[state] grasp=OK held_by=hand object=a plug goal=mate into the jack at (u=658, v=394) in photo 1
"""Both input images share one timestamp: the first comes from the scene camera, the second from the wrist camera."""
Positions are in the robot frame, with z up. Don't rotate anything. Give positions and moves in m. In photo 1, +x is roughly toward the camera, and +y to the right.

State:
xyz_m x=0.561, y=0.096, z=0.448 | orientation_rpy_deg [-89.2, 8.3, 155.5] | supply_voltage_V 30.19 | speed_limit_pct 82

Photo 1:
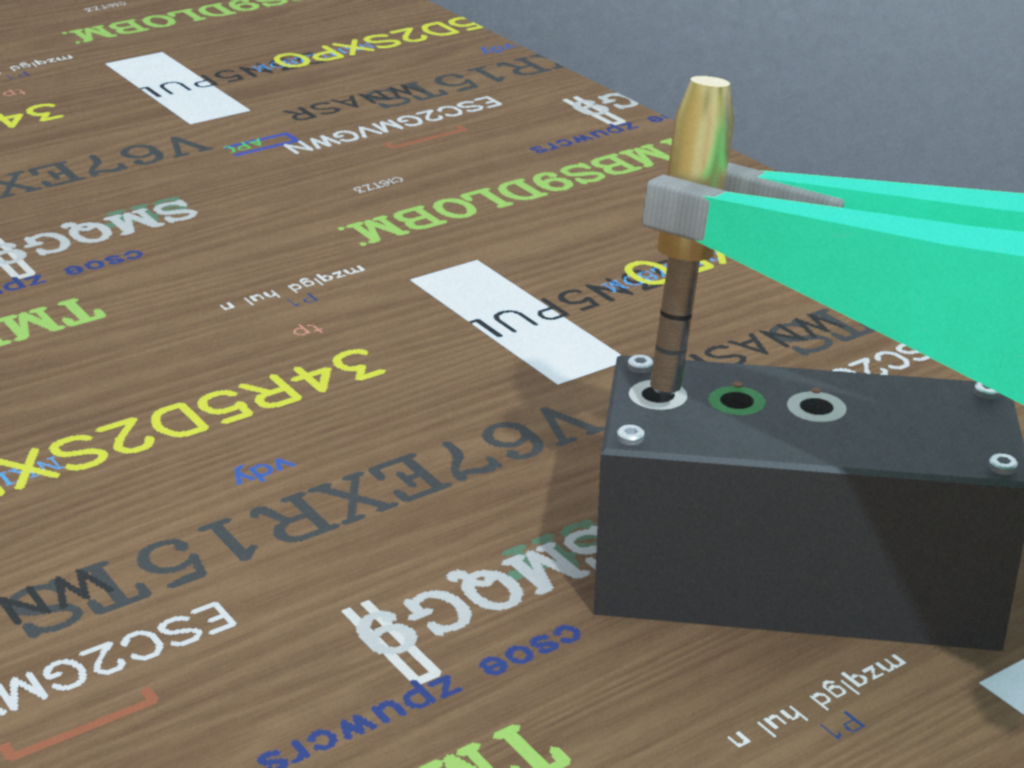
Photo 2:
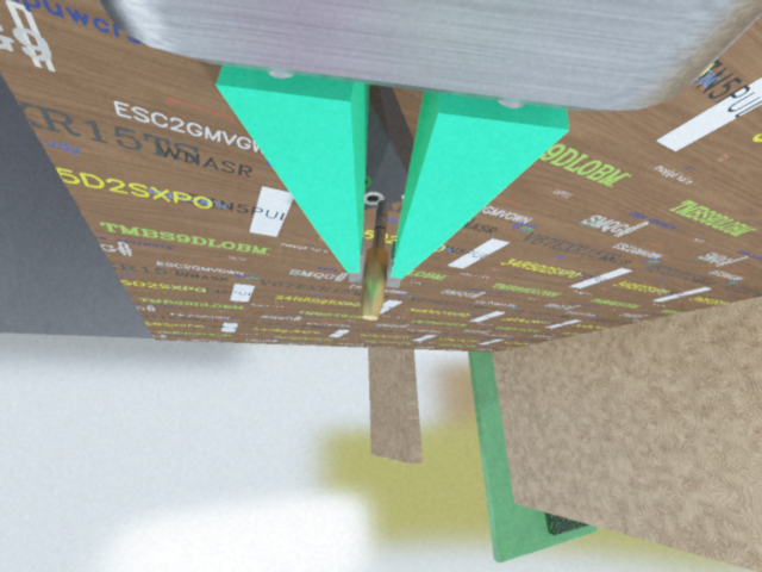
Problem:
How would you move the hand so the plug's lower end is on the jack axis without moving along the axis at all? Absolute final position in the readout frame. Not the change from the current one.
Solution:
x=0.554, y=0.095, z=0.448

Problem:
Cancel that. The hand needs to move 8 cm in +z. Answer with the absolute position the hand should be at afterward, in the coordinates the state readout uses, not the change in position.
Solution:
x=0.561, y=0.096, z=0.528
